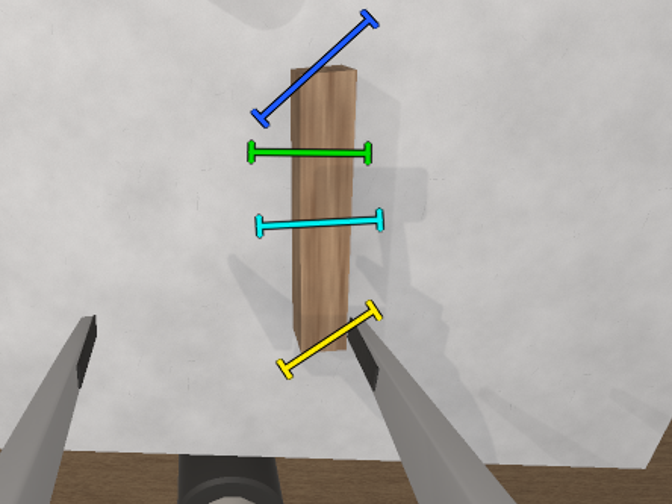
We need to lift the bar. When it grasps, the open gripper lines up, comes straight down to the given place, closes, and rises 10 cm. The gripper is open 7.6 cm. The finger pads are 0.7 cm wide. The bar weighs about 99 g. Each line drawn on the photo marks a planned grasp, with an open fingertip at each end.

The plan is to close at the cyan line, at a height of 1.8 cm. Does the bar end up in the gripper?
Yes.
